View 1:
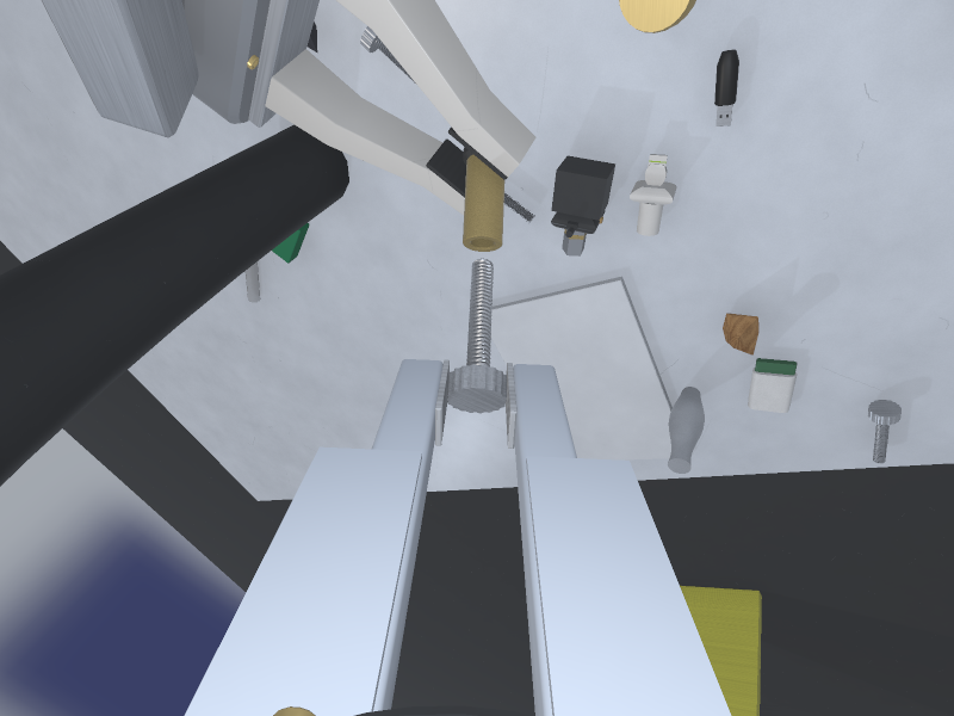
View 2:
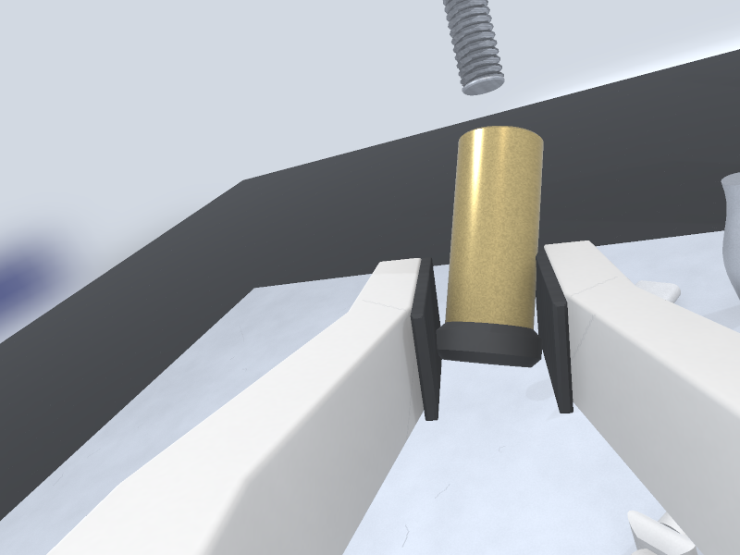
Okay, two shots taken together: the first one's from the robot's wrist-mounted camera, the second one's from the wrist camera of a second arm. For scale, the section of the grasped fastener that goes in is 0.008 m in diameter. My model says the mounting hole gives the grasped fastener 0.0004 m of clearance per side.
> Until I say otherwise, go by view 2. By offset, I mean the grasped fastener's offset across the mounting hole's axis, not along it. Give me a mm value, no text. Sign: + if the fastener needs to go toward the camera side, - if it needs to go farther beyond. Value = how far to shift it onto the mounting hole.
-1.3
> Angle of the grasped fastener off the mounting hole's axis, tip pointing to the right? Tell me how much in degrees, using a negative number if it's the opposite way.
16
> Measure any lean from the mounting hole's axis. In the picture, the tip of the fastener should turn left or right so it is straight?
left
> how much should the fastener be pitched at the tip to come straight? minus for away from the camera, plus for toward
+8°
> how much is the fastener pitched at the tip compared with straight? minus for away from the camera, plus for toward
-8°
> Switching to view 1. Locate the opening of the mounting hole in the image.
(482, 244)
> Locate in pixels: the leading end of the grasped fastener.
(482, 264)
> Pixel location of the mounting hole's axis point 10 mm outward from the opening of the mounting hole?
(481, 269)
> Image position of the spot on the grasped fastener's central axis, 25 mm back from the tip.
(480, 323)
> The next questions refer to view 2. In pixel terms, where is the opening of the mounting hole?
(500, 141)
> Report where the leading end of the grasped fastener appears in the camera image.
(483, 87)
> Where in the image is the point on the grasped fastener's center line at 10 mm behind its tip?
(472, 34)
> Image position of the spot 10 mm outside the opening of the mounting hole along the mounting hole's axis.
(503, 88)
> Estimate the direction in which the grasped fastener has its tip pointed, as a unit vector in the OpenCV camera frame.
[0.20, 0.98, -0.06]
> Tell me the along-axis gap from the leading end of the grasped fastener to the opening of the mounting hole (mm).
9.5 mm
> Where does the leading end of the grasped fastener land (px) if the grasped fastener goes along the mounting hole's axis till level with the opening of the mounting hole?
(480, 137)
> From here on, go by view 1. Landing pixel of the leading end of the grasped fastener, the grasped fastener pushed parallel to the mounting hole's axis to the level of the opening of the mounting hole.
(483, 240)
